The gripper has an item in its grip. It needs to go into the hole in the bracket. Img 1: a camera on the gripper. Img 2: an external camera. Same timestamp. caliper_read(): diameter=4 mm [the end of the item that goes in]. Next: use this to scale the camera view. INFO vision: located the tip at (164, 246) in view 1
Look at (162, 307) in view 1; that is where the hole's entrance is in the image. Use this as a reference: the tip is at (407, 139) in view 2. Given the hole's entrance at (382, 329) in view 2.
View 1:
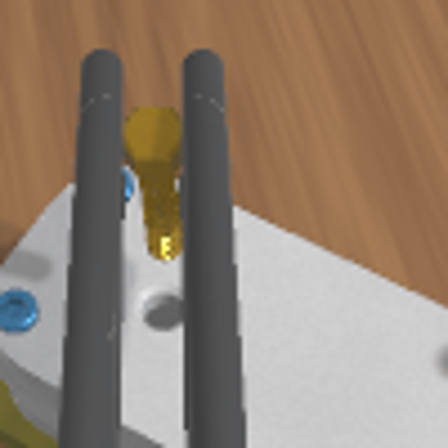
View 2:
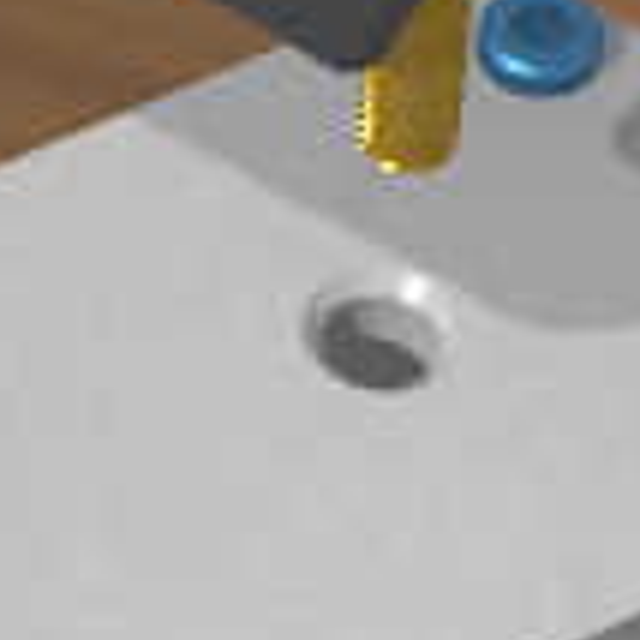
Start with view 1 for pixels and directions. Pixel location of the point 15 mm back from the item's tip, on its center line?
(157, 171)
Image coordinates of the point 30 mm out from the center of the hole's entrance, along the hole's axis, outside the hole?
(147, 156)
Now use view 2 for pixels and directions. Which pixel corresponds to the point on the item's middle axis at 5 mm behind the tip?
(416, 53)
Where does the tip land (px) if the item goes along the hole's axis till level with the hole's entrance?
(372, 345)
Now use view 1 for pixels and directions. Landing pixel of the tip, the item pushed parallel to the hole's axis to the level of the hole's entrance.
(170, 307)
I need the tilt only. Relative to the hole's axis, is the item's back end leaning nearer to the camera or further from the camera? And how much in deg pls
2° nearer
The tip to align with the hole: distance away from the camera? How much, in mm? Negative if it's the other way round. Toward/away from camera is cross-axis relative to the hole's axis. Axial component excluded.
0.1
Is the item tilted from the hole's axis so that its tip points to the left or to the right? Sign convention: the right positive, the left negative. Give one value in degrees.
0
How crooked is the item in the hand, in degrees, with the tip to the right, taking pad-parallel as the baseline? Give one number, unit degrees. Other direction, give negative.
3
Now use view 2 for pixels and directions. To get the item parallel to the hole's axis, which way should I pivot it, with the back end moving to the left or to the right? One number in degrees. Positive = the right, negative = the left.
2
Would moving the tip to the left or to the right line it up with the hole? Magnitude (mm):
0.3 mm right
